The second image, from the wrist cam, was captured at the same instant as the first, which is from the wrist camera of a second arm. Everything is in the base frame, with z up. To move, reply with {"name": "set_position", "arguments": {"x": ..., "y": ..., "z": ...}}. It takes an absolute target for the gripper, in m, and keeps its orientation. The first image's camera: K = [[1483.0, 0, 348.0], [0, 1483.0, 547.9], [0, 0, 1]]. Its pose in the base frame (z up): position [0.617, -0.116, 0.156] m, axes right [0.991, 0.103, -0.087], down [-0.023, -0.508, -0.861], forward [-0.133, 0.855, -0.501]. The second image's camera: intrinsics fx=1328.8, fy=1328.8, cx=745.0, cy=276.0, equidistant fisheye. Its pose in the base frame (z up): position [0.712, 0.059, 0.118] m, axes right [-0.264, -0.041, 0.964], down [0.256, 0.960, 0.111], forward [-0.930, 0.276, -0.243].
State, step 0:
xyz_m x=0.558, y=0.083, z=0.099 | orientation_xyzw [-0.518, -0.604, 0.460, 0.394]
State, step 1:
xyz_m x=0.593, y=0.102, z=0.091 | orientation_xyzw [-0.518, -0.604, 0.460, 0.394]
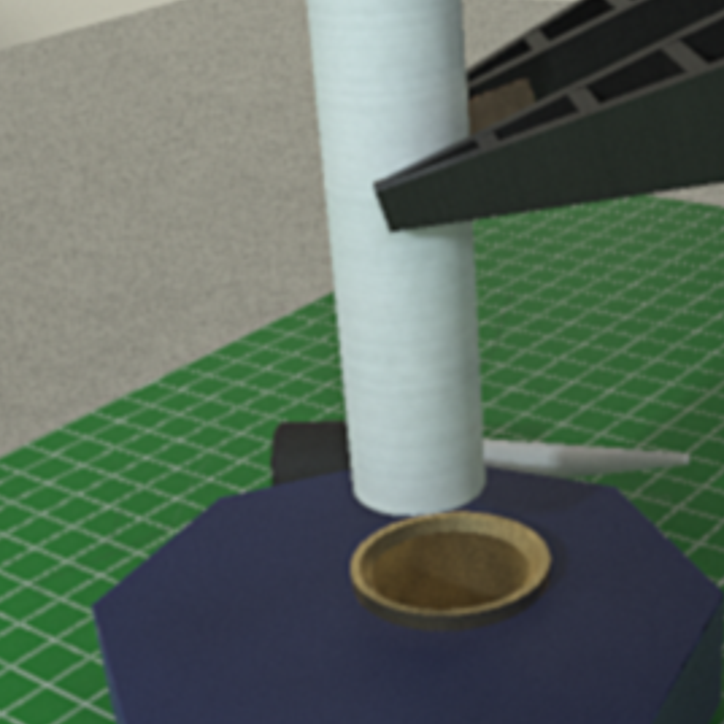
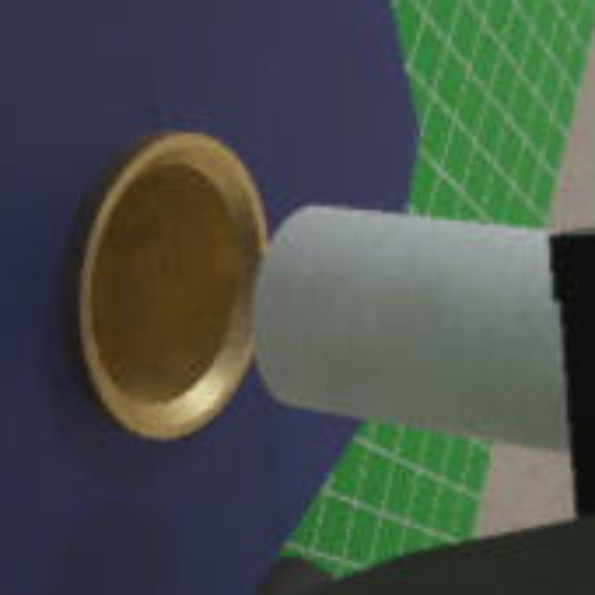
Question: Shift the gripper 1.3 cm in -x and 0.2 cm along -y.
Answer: {"name": "set_position", "arguments": {"x": 0.580, "y": 0.100, "z": 0.091}}

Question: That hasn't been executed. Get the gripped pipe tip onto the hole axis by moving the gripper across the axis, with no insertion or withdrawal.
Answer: {"name": "set_position", "arguments": {"x": 0.597, "y": 0.100, "z": 0.091}}

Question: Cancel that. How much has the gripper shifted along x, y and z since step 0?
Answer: x=0.035, y=0.019, z=-0.008
